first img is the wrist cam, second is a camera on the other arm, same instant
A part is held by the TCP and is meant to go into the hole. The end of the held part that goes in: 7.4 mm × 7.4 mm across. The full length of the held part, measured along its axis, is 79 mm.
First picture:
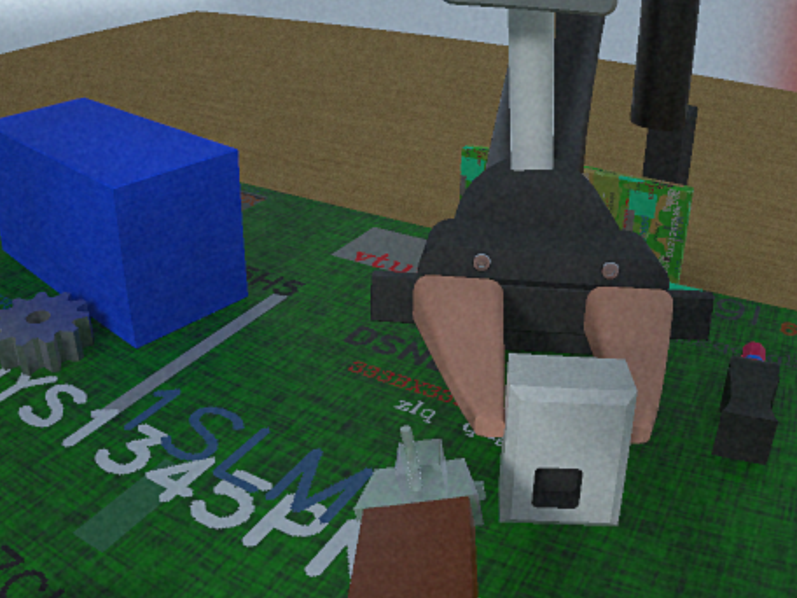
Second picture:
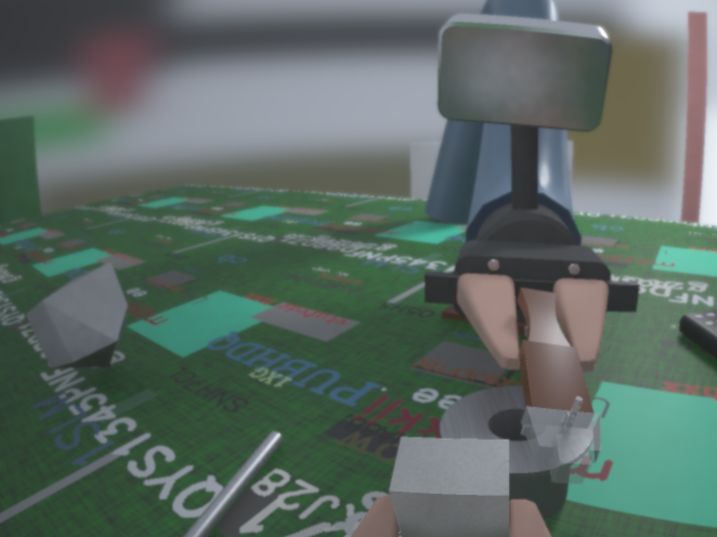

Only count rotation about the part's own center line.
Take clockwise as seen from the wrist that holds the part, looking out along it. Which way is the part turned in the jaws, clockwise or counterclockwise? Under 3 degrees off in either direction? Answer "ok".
counterclockwise
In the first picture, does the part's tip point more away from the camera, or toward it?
away
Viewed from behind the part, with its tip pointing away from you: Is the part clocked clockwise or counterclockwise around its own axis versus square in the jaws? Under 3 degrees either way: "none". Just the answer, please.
counterclockwise
